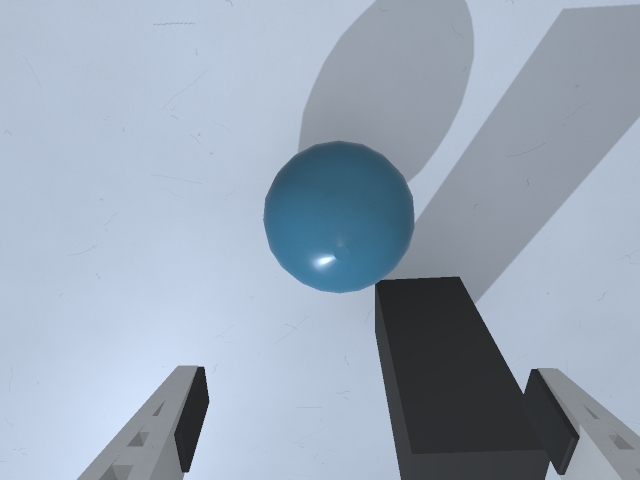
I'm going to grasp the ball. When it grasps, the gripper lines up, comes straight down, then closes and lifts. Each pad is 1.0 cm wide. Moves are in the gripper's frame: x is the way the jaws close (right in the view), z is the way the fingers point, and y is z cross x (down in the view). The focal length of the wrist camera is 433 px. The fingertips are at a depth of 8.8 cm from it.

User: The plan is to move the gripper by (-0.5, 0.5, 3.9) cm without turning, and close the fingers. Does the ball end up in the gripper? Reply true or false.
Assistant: false
